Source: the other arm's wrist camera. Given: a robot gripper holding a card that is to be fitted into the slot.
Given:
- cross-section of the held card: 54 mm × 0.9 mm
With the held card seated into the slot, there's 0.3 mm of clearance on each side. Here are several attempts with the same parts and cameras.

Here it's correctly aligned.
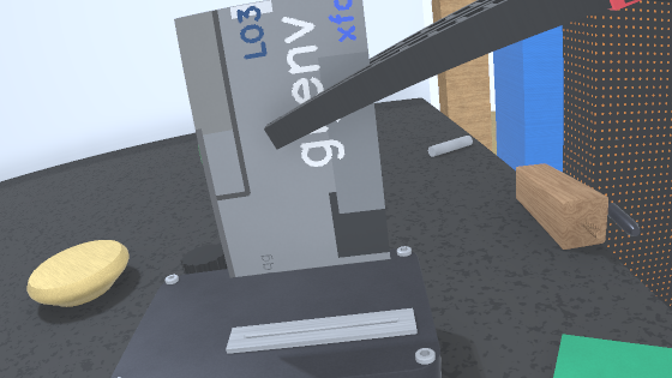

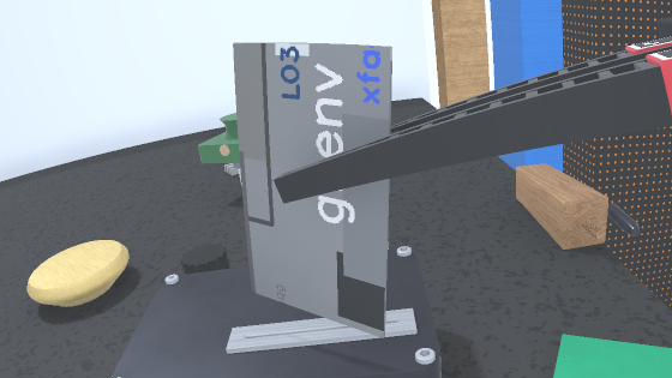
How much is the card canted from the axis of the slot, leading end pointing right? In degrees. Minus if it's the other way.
-6.8
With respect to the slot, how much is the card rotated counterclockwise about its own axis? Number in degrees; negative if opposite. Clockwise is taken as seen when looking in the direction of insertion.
-33.3
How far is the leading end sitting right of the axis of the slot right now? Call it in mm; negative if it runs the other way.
-1.2
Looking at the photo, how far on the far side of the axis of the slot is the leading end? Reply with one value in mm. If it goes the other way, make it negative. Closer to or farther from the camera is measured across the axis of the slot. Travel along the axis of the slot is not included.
-7.2
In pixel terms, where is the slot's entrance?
(320, 328)
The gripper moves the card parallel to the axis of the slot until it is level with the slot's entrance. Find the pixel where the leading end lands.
(318, 340)
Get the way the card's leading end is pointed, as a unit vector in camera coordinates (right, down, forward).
[-0.01, 0.86, 0.51]
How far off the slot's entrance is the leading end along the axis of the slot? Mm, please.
11.1 mm

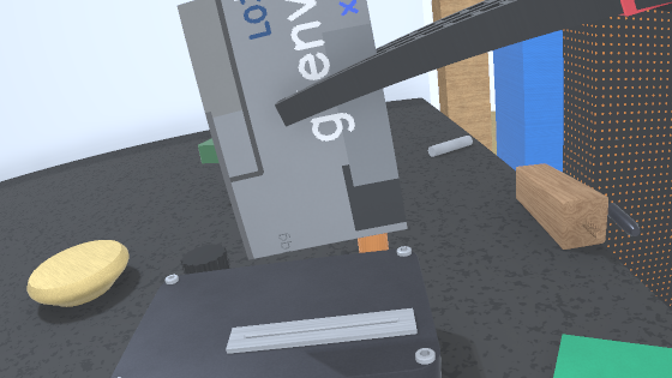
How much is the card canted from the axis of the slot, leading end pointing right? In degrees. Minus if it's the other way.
4.2
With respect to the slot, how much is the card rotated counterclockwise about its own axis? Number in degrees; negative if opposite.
1.1
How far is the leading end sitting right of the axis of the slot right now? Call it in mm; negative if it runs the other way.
7.2
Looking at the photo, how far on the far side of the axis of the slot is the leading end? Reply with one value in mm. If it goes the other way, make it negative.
3.0
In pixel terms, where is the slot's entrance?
(320, 328)
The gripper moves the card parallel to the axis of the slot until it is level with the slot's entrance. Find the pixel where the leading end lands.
(339, 320)
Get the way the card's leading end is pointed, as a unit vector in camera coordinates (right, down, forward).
[0.18, 0.84, 0.51]
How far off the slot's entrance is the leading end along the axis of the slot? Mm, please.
30.3 mm

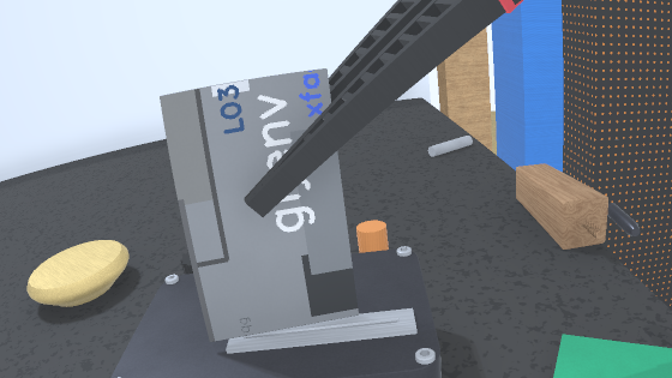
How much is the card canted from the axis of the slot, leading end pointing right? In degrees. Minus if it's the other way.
-1.5
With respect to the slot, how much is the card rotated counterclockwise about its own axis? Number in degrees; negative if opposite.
10.3
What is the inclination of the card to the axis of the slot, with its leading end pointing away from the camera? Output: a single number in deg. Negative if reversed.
-8.9
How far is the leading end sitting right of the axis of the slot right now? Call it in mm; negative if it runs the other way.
-12.4
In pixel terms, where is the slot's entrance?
(320, 328)
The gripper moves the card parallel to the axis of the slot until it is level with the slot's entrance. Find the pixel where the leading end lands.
(285, 332)
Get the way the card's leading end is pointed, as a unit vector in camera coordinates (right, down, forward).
[0.11, 0.92, 0.38]
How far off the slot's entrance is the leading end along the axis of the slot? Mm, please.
1.5 mm

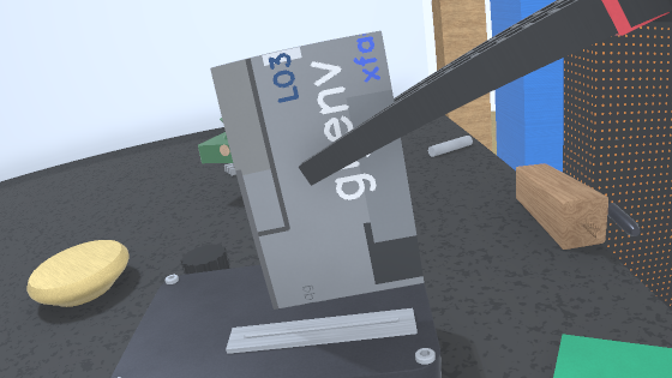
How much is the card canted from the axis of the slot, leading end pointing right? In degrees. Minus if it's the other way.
3.6
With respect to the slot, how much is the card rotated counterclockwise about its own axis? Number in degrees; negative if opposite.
0.2
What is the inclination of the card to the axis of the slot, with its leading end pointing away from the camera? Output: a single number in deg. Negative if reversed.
-5.0
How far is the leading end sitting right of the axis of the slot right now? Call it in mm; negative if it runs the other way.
11.6
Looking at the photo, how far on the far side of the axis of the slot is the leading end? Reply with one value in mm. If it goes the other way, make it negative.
4.0
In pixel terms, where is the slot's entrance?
(320, 328)
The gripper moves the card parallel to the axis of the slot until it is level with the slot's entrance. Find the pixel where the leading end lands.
(351, 317)
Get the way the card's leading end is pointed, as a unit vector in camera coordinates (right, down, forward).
[0.18, 0.88, 0.45]
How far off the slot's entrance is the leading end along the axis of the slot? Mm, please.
8.9 mm

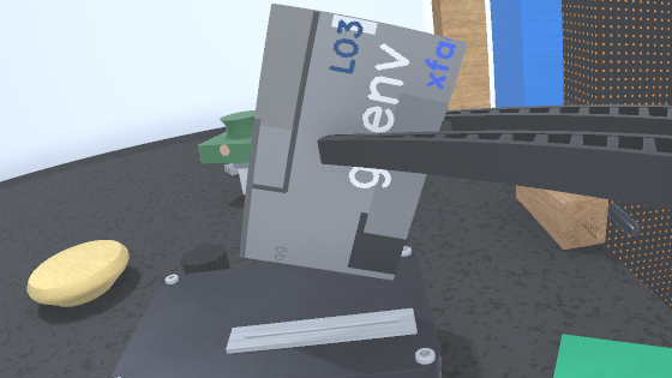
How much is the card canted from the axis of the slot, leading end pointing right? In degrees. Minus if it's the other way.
-16.6
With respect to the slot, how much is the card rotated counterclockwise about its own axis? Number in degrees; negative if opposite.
0.1
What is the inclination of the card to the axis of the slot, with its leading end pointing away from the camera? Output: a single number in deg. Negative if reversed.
13.1
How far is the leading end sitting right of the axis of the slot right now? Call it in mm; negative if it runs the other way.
2.7
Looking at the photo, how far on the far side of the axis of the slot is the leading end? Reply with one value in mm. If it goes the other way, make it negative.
6.8
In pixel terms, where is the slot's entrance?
(320, 328)
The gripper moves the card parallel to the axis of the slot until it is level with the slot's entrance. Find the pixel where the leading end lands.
(325, 317)
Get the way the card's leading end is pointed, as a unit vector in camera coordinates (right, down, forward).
[-0.22, 0.74, 0.64]
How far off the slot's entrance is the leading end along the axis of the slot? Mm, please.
20.2 mm

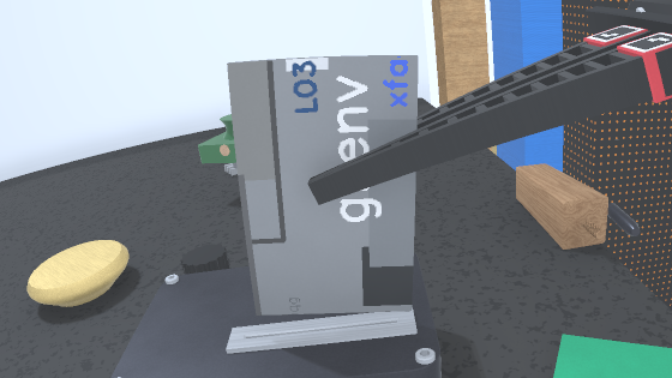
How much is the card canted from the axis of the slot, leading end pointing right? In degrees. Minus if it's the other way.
-5.2
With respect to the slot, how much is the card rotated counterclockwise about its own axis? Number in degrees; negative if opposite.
0.0
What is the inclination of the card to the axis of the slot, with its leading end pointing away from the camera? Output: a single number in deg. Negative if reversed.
2.4
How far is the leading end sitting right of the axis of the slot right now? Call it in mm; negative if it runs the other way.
5.6
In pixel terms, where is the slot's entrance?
(320, 328)
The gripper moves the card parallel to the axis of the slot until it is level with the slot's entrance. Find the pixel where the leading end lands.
(336, 327)
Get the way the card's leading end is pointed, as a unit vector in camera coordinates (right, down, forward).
[0.01, 0.84, 0.54]
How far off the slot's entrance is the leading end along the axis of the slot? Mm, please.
6.0 mm

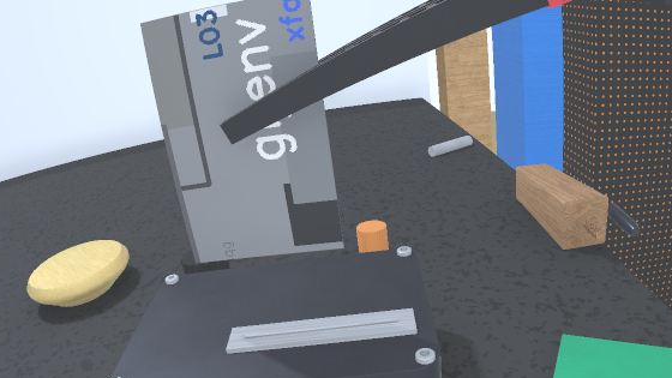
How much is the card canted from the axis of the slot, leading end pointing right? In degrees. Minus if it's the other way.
0.0
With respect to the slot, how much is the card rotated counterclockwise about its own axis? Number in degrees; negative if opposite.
-3.1
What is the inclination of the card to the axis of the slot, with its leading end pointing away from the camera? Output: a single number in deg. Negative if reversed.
0.0
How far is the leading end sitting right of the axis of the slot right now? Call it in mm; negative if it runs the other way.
-12.9
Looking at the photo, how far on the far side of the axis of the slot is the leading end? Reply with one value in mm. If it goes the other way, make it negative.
13.1
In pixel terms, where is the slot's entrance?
(320, 328)
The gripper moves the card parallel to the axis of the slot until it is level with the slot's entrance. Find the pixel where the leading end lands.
(281, 317)
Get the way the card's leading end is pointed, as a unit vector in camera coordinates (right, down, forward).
[0.10, 0.85, 0.52]
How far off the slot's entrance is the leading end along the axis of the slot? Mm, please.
25.7 mm
